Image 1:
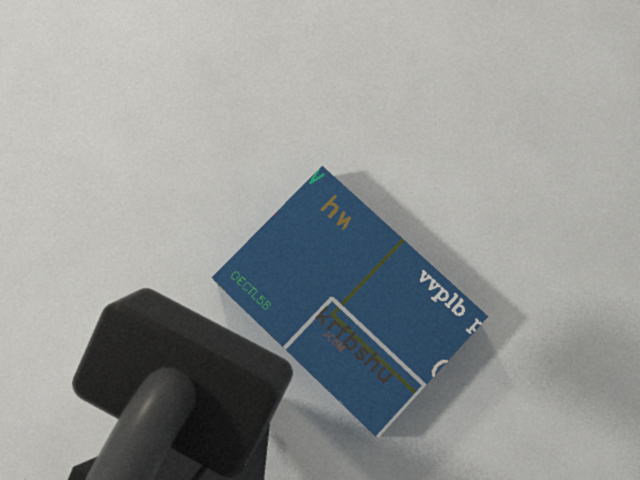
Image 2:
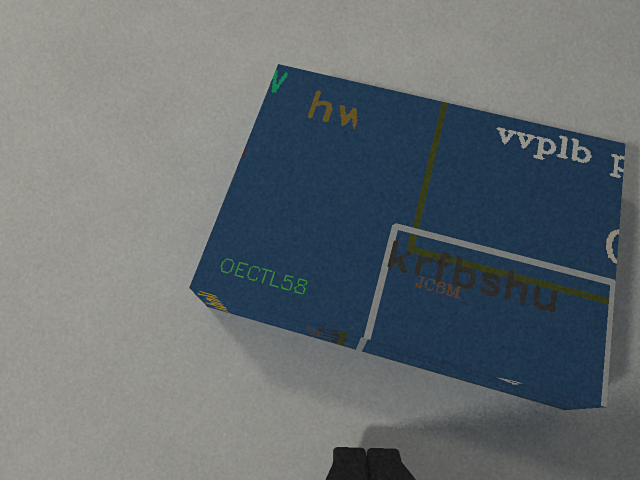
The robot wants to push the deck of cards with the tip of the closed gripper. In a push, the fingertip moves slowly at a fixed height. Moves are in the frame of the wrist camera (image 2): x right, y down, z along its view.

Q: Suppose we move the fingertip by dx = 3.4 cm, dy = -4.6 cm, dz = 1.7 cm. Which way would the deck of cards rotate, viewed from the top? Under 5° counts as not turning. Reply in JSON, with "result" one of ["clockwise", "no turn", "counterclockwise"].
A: {"result": "counterclockwise"}

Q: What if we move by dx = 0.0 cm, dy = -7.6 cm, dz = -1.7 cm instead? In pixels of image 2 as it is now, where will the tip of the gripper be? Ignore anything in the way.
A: (373, 117)
